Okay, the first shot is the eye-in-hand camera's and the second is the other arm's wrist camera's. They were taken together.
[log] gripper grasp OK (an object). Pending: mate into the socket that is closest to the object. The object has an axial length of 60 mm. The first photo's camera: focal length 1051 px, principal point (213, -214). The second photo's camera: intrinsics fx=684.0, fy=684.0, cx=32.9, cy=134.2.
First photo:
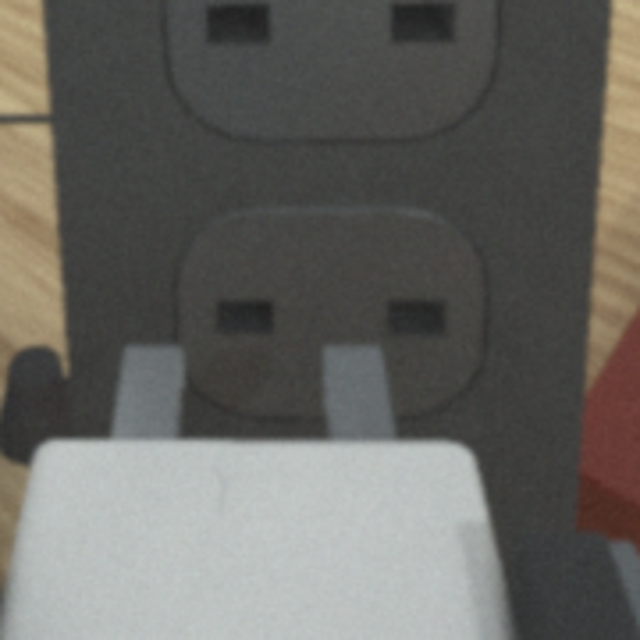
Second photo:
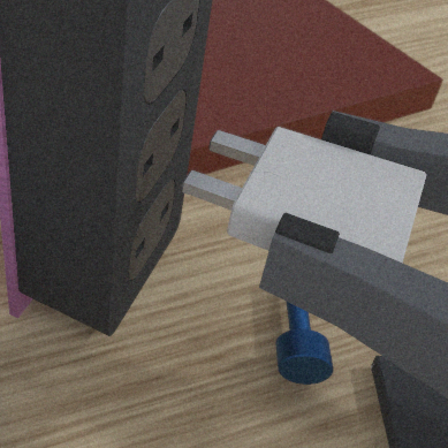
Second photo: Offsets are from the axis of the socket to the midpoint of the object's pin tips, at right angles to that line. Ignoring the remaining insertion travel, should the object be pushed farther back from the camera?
Yes.
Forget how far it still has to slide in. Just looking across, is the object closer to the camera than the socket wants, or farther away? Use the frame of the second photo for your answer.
closer
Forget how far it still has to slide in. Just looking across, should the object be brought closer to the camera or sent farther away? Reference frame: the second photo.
farther away
